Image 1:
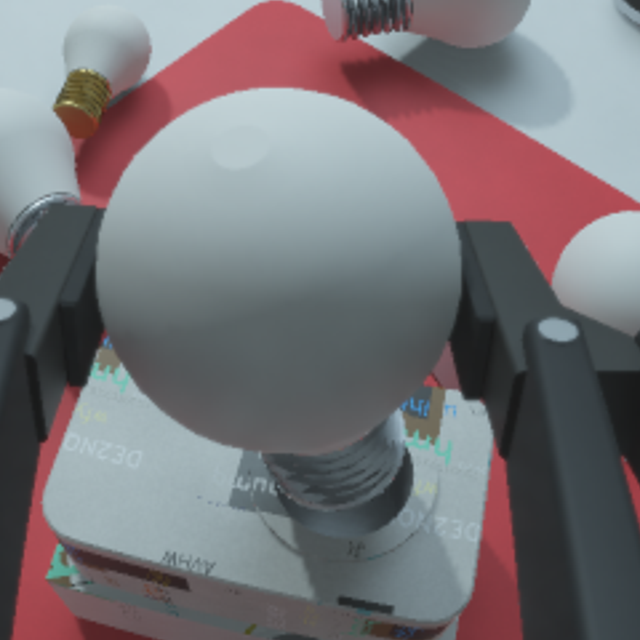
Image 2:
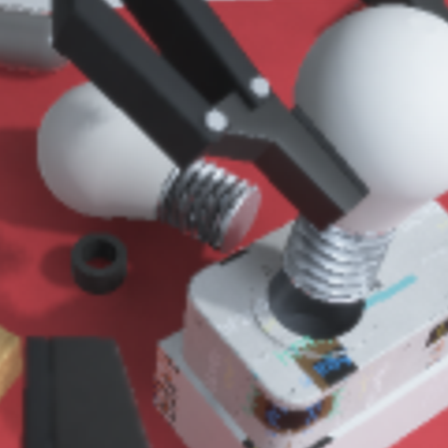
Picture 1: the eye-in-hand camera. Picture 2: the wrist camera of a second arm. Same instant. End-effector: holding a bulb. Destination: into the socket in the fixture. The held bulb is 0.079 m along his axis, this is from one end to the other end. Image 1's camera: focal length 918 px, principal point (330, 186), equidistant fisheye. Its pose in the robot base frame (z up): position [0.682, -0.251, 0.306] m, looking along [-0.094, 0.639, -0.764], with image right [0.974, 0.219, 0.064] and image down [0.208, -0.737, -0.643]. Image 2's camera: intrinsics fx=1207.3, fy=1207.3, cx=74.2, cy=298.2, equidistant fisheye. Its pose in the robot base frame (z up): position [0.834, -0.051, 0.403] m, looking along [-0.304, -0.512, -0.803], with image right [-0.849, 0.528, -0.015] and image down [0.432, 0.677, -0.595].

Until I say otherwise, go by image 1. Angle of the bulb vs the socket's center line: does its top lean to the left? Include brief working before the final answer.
Leading end at (335, 449)
50 mm back along its center line: (286, 294)
If it were straight, that would be at (360, 300)
The difference has a component of 74.6 px to the left
At about 7.38 px/mm, that's 74.6 / 7.38 = 10.1 mm
Its top leans asin(10.1 / 50) = 12° that way, so its leading end points to the right
Final answer: yes
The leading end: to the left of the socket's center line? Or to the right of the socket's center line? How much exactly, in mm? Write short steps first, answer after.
Leading end at (335, 449), socket at (343, 471)
Gap along the axis ≈ 10.5 mm
Pushed straight in, it lands at (331, 471)
Its miss has a component of 11.6 px to the left
Scale that way ≈ 5.24 px/mm
Offset = 11.6 / 5.24 = 2.2 mm
Final answer: left, 2.2 mm
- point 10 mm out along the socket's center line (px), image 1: (347, 450)
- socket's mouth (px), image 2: (316, 298)
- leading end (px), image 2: (326, 270)
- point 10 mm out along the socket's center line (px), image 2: (321, 276)
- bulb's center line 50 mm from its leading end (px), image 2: (385, 124)
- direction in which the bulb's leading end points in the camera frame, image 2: [-0.14, 0.68, 0.71]
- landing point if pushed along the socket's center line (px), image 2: (321, 294)
